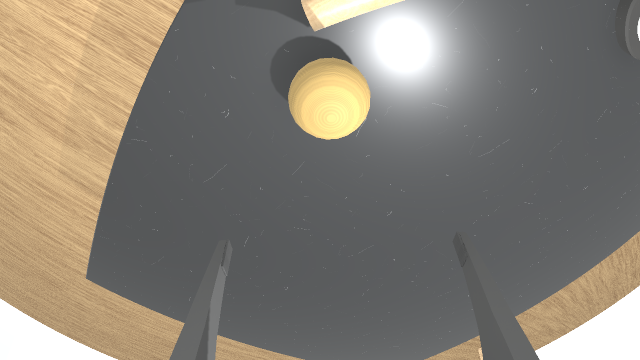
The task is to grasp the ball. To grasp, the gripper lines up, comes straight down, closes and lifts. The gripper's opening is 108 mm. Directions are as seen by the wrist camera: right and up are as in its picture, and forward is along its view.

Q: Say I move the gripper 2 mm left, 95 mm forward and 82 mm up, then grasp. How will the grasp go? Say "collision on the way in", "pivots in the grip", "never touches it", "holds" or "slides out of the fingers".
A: slides out of the fingers

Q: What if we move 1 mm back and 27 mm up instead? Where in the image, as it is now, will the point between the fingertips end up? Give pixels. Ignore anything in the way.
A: (345, 183)

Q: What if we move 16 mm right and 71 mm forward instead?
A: (360, 222)

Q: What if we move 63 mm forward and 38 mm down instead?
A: (337, 279)

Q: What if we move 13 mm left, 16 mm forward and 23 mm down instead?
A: (318, 278)
